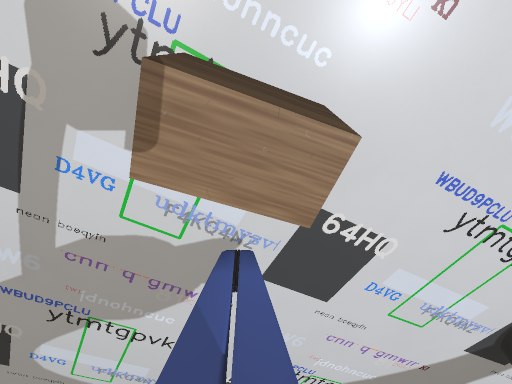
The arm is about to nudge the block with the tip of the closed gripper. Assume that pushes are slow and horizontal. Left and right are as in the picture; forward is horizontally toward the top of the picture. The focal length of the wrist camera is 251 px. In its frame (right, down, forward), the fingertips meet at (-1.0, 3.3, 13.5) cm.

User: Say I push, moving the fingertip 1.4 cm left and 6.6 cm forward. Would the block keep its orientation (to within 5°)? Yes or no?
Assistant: No

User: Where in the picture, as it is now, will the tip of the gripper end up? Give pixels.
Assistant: (198, 132)

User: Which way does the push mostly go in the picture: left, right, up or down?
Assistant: up

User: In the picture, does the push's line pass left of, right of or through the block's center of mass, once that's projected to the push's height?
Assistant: Left of it
